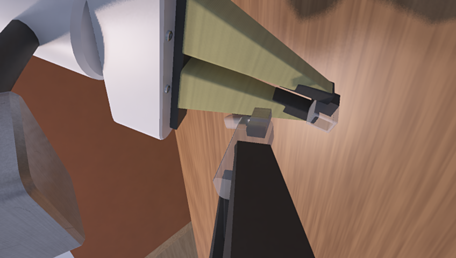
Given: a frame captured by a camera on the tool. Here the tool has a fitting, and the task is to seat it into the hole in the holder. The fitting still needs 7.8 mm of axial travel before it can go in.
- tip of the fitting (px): (263, 111)
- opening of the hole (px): (321, 123)
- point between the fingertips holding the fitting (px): (243, 160)
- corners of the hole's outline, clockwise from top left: (315, 116), (333, 123), (327, 131), (309, 123)
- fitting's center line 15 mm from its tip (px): (255, 132)
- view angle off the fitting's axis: 43°
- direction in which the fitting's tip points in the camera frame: [0.33, -0.69, 0.64]
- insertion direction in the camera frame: [0.35, -0.67, 0.65]
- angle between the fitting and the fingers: 20°
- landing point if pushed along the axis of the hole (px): (267, 102)
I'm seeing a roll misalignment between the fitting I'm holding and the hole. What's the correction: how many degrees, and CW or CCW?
23° CW
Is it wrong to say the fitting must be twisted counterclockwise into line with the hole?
Yes
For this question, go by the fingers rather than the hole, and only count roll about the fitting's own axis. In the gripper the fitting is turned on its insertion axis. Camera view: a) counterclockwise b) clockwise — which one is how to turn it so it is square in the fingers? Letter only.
b
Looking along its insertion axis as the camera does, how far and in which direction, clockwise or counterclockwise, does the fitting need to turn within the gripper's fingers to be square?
It needs to turn 23° clockwise in the fingers.
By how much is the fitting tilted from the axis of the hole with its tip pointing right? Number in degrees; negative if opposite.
-1
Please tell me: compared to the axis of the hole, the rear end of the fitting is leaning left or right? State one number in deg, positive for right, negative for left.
1
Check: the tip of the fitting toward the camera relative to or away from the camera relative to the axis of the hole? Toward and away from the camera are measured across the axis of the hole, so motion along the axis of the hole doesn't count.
toward
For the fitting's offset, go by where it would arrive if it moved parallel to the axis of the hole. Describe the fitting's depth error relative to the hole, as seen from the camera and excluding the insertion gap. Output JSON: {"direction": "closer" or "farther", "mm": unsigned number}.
{"direction": "closer", "mm": 5.3}
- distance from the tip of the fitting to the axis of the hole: 29.8 mm
